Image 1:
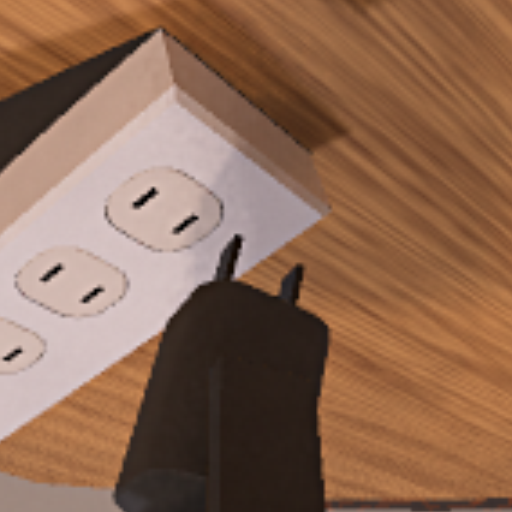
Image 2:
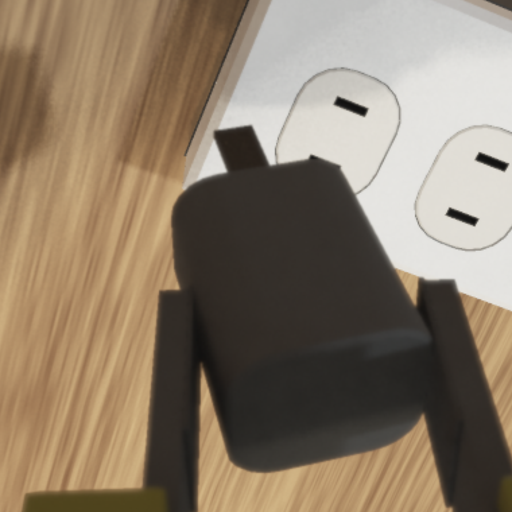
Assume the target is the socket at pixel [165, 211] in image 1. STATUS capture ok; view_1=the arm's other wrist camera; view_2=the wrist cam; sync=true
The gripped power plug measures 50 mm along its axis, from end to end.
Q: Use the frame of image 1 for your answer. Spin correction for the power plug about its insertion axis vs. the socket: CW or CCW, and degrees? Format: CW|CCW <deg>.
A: CW 24.6
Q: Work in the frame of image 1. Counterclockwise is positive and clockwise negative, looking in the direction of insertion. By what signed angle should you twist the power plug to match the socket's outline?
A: -24.6°
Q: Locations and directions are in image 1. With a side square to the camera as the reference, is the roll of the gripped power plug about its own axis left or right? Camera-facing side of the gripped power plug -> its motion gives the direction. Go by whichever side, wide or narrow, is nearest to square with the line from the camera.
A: Right
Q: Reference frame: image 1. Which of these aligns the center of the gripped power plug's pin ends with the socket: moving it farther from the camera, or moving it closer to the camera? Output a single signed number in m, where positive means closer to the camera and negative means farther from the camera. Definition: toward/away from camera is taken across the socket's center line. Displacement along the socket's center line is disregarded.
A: -0.013
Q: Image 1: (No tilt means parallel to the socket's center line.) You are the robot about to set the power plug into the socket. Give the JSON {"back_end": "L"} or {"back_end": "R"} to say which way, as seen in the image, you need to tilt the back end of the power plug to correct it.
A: {"back_end": "R"}
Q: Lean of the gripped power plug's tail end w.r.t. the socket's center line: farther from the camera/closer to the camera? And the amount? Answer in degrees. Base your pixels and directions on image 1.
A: 0.6 degrees farther
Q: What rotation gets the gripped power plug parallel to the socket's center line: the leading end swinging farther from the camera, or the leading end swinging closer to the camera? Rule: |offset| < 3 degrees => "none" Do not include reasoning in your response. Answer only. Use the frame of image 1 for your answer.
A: none
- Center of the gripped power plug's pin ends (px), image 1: (263, 257)
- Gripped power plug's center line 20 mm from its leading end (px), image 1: (241, 349)
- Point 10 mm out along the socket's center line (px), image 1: (172, 245)
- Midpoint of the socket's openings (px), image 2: (337, 135)
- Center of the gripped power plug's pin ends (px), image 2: (232, 160)
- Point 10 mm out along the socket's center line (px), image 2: (343, 152)
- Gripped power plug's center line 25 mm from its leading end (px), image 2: (275, 266)
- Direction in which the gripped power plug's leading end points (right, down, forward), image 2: [-0.23, -0.64, 0.73]
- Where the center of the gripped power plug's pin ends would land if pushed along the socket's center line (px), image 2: (232, 107)
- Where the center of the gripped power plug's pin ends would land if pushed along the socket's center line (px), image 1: (231, 149)
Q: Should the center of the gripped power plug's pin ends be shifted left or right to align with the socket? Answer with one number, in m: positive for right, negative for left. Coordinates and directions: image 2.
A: 0.019
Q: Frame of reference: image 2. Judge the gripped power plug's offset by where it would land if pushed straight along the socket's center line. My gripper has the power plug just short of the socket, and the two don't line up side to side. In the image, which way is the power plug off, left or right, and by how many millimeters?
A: Left, 19 mm
